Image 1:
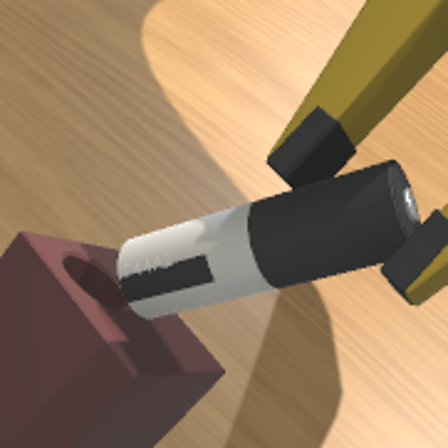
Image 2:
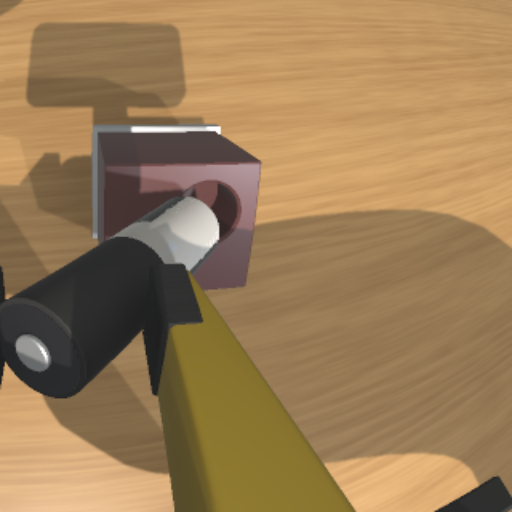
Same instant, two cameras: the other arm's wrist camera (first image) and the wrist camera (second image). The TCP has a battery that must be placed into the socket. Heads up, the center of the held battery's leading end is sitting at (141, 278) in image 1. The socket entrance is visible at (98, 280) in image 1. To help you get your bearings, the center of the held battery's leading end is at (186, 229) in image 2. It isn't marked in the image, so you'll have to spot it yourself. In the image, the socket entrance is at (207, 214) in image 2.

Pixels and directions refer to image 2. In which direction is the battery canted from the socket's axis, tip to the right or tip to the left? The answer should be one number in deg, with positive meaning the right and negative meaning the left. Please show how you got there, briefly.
Tip at (186, 229)
50 mm back along its center line: (97, 304)
If it were straight, that would be at (240, 327)
The difference has a component of 137.9 px to the left
At about 4.87 px/mm, that's 137.9 / 4.87 = 28.3 mm
Its rear end leans asin(28.3 / 50) = 34° that way, so its tip points to the right
So: 34

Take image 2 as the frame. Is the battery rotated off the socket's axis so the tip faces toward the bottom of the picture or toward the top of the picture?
Down
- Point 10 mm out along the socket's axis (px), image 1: (120, 252)
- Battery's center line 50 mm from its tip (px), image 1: (323, 229)
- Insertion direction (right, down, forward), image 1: [-0.58, 0.74, 0.35]
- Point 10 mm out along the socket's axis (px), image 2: (216, 226)
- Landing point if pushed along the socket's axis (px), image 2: (180, 217)
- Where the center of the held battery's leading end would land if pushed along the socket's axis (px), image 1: (119, 305)

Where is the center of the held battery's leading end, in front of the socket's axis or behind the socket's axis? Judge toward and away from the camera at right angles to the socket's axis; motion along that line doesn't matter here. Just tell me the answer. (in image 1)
In front

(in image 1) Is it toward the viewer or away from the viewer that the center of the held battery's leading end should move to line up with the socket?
Away
